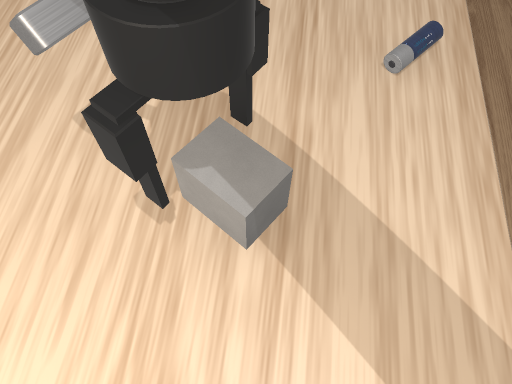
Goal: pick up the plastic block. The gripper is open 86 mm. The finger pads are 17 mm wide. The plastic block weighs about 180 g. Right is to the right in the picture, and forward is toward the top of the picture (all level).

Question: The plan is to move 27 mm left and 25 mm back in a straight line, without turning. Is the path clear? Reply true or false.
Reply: false
